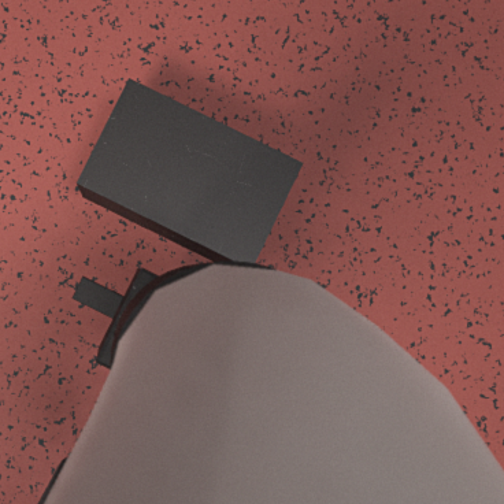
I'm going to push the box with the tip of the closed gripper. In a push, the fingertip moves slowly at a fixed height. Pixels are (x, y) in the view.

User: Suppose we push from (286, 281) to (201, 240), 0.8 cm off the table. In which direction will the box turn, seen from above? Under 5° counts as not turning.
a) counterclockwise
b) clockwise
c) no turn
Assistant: b
